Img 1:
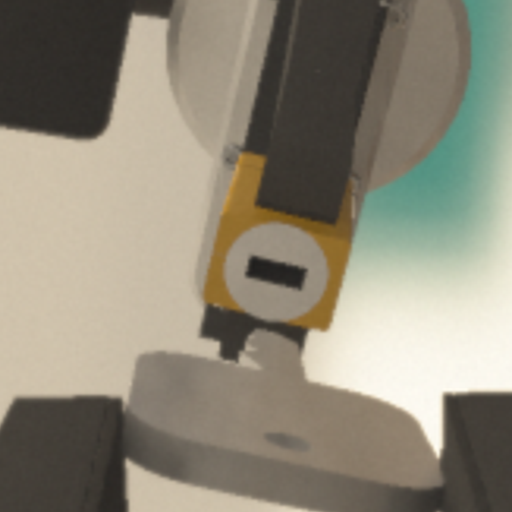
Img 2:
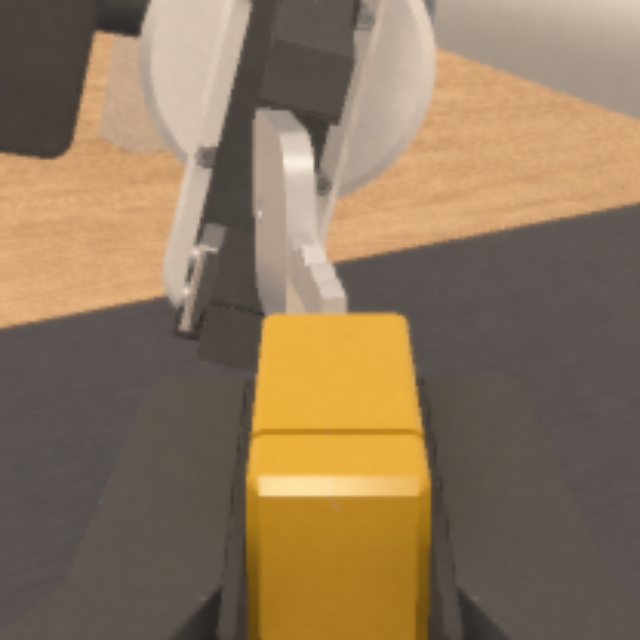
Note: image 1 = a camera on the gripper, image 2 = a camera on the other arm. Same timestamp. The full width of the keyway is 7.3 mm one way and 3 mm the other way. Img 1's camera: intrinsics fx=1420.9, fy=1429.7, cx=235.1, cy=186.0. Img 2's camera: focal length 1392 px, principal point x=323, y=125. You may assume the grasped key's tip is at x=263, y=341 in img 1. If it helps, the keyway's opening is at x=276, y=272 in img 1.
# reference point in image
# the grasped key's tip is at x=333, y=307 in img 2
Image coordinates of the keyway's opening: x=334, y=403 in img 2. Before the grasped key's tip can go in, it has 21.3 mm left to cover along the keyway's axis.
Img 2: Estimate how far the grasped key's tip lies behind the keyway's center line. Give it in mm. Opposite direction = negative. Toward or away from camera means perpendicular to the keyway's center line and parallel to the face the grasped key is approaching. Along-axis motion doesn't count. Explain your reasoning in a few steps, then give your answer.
Img 2: tip at x=333, y=307, keyway at x=334, y=403
Img 1: tip at x=263, y=341, keyway at x=276, y=272
Let g be the gap along the axis, d the offset away from img 2's camera, and s the offset to the right in img 2
s ≈ 0.1 mm
In img 2 it looks 9.5 mm out along the axis: 0.44 g - 0.9 d = 9.5
In img 1 it looks -0.1 mm across the axis (right is positive): 1.0 d - 0.09 s = -0.1
Solving: g = 21.4 mm, d = -0.1 mm
=> -0.1
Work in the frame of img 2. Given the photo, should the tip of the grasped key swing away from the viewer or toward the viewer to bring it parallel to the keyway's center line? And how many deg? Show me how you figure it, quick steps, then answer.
Tip at x=333, y=307
30 mm back along its center line: x=286, y=229
If it were straight, that would be at x=332, y=212
The difference has a component of 15.0 px away from the viewer
At about 7.81 px/mm, that's 15.0 / 7.81 = 1.9 mm
Its rear end leans asin(1.9 / 30) = 4° that way, so its tip points toward the viewer
=> away, 4°
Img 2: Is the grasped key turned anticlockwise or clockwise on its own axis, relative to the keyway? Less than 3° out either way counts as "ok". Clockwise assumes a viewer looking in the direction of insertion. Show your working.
Across its tip, its midline runs from x=322, y=308 to x=345, y=306
Matched to the keyway, that would run from x=322, y=308 to x=345, y=306
So it's rolled about 0°
=> ok
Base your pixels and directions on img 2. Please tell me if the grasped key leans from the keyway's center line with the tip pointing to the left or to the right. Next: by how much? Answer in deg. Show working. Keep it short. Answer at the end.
Tip at x=333, y=307
30 mm back along its center line: x=286, y=229
If it were straight, that would be at x=332, y=212
The difference has a component of 46.1 px to the left
At about 8.27 px/mm, that's 46.1 / 8.27 = 5.6 mm
Its rear end leans asin(5.6 / 30) = 11° that way, so its tip points to the right
=> right, 11°
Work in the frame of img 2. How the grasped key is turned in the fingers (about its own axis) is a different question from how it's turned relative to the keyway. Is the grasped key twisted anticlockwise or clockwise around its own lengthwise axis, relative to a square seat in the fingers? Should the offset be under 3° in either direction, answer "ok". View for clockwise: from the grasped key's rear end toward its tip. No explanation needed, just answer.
clockwise
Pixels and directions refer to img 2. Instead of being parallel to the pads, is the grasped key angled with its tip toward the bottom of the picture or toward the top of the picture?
up
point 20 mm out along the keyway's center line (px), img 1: x=264, y=336
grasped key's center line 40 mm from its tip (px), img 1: x=283, y=459
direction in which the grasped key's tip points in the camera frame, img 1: [-0.02, -0.13, 0.99]
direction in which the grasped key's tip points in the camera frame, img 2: [0.18, 0.19, -0.96]
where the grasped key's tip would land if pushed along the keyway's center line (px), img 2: x=335, y=402
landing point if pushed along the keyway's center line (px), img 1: x=275, y=273
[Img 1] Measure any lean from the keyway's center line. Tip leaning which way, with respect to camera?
Away from the camera.
